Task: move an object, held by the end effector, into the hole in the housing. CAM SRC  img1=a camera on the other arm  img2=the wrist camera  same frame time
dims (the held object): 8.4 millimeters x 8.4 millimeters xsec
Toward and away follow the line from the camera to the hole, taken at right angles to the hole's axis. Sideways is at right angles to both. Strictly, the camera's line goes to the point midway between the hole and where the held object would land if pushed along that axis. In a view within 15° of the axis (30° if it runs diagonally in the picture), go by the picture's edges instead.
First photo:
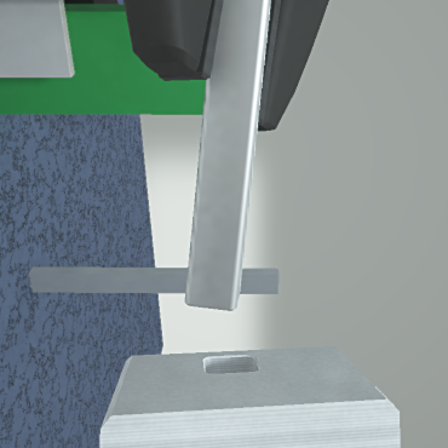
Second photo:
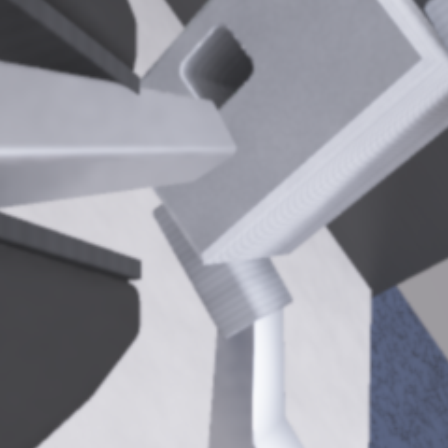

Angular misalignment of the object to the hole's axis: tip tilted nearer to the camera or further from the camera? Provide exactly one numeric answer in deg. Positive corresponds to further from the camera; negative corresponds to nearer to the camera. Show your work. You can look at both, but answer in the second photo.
If it were straight, the object would be seen about 27° from end-on
It's seen about 16° from end-on
Its back end leans 27 - 16 = 11° nearer to the camera, so its tip points further from the camera
Final answer: 11

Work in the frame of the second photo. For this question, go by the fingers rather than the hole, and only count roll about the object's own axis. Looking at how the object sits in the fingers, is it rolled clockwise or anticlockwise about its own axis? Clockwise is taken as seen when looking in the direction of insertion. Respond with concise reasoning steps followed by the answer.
Across its tip, its midline runs from (187,117) to (212,165)
Square in the fingers, that would run from (197,113) to (202,169)
So it's rolled about 24° anticlockwise
Final answer: Anticlockwise

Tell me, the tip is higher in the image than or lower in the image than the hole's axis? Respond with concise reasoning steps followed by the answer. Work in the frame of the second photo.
Tip at (199,141), hole at (216,69)
Gap along the axis ≈ 14.0 mm
Pushed straight in, it lands at (240,148)
Its miss has a component of 70.8 px toward the bottom of the picture
Scale that way ≈ 7.08 px/mm
Offset = 70.8 / 7.08 = 10.0 mm
Final answer: Lower

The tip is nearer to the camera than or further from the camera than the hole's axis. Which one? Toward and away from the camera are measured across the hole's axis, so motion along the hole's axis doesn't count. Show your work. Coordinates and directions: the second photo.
The second photo: tip at (199,141), hole at (216,69)
The first photo: tip at (212,300), hole at (230,363)
Let g be the gap along the axis, d the offset away from the second photo's camera, and s the offset downward in the second photo
s ≈ 10.0 mm
In the second photo it looks -1.1 mm out along the axis: 0.46 g + 0.88 d - 0.07 s = -1.1
In the first photo it looks 9.8 mm out along the axis: 0.96 g + 0.23 d - 0.19 s = 9.8
Solving: g = 14.1 mm, d = -7.8 mm
Final answer: Nearer

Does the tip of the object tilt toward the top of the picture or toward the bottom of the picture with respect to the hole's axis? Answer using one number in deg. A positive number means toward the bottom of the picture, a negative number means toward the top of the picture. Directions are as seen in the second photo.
-1

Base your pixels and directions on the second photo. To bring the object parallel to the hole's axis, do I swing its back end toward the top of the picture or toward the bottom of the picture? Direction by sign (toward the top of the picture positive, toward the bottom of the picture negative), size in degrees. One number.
1

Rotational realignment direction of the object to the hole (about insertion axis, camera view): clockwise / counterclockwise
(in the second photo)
counterclockwise

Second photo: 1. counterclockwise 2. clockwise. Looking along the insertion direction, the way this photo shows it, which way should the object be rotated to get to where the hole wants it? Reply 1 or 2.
1

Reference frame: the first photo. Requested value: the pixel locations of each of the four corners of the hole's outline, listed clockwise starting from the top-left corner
(204,357), (253,354), (259,370), (206,373)

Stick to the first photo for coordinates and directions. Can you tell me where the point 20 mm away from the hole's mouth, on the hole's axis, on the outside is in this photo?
(230,255)

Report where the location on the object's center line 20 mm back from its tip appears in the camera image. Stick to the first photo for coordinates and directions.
(225,180)

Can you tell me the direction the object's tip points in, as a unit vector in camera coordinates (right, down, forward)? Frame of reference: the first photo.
[-0.11, 0.99, 0.08]

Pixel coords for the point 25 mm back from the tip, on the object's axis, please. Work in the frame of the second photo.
(137,140)

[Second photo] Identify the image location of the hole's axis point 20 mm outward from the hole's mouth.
(150,47)

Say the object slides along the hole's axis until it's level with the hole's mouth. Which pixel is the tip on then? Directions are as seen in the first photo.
(213,388)

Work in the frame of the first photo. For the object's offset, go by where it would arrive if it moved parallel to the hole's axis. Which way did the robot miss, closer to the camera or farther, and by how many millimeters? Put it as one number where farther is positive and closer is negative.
-12.2 mm
